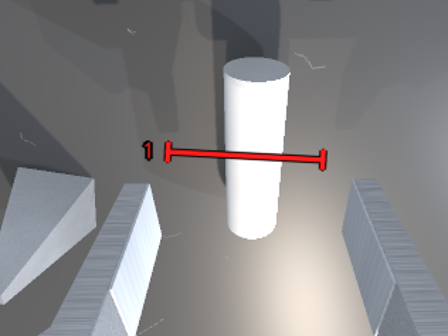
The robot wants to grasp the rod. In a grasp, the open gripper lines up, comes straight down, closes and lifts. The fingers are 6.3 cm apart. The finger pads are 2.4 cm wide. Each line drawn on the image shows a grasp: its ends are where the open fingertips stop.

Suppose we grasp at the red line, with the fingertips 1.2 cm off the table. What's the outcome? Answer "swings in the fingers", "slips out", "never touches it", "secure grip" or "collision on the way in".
secure grip
